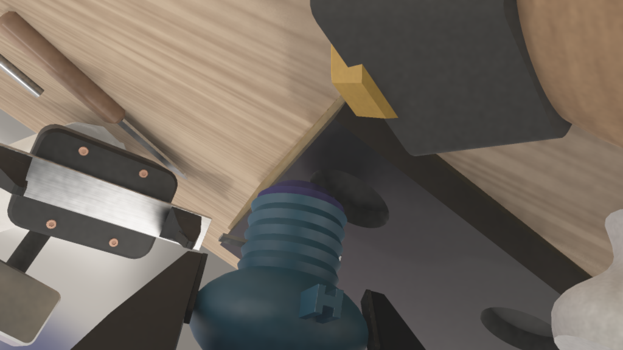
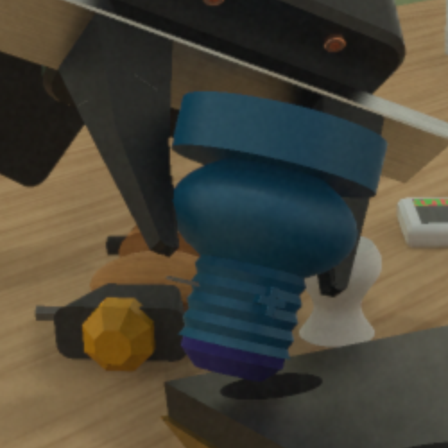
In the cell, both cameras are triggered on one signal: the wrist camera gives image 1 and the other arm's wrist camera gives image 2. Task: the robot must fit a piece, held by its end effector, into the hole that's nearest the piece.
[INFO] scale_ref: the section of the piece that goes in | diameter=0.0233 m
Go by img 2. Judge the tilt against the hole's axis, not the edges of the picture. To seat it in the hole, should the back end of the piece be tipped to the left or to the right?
left
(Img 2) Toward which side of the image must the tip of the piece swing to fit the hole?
Right
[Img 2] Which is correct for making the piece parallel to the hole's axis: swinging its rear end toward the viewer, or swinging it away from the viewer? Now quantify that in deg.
toward, 10.1°
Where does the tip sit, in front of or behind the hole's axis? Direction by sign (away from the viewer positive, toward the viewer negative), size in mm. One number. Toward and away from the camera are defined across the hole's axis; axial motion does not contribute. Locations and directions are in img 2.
-6.5
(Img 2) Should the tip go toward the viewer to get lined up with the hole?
no
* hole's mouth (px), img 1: (348, 199)
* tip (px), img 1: (302, 193)
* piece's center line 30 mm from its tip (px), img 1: (282, 305)
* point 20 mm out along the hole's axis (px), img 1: (312, 259)
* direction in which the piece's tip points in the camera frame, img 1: [0.15, -0.88, 0.45]
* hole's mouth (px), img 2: (270, 385)
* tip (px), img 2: (228, 373)
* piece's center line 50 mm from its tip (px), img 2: (278, 153)
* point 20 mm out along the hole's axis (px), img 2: (261, 300)
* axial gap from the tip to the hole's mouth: 5.5 mm
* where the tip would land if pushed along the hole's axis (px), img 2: (231, 397)
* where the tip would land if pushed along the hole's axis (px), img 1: (312, 178)
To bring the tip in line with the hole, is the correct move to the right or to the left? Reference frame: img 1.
right
